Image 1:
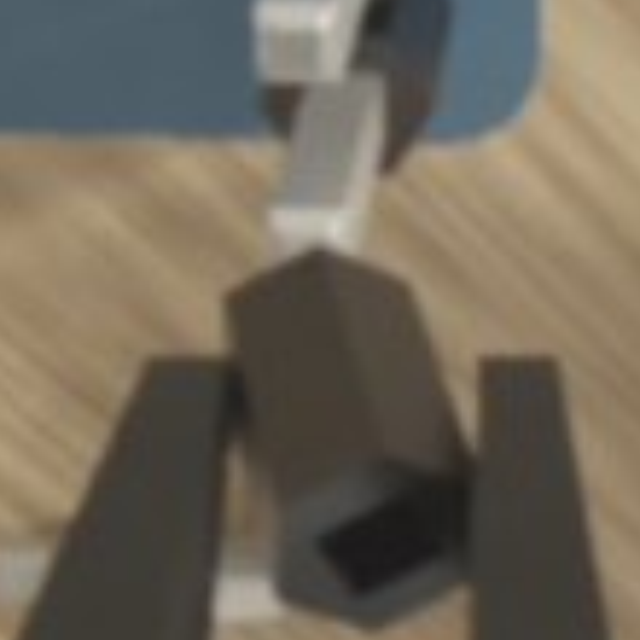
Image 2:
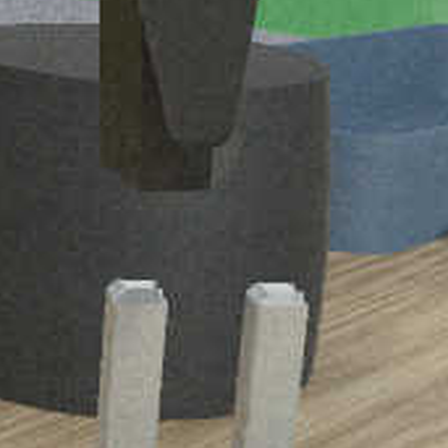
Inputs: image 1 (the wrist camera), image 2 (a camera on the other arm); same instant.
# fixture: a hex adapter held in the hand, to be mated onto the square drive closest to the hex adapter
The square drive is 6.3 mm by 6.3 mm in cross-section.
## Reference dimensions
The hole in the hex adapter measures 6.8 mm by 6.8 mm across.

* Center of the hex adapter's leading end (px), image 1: x=314, y=329
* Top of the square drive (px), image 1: x=306, y=253
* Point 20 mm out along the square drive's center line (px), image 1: x=271, y=387
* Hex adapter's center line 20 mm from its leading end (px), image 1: x=367, y=507
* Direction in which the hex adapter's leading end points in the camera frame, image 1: [-0.24, -0.63, 0.74]
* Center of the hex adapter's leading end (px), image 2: x=169, y=162
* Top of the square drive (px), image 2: x=137, y=284
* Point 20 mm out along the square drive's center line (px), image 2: x=150, y=116
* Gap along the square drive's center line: 15 mm
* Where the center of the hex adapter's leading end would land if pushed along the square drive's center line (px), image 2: x=159, y=290
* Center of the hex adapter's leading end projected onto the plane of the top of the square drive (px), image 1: x=338, y=230
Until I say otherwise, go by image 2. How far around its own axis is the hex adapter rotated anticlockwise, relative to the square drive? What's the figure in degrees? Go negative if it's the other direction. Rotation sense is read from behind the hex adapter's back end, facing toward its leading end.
+25
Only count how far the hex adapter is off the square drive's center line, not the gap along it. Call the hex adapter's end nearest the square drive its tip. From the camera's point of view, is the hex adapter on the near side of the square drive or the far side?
The near side.
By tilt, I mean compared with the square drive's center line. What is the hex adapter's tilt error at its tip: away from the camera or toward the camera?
The tip is off by 18° away from the camera.
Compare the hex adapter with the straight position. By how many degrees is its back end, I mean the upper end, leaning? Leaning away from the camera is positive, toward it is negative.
-18°
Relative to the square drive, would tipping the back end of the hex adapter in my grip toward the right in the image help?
Yes
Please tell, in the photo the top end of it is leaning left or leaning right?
left
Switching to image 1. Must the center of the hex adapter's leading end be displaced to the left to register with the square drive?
Yes
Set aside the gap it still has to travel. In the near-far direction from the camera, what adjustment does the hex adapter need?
Move it farther from the camera.
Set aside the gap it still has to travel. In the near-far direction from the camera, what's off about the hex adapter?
It's too near the camera.
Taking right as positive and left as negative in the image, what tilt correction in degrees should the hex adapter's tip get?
18°
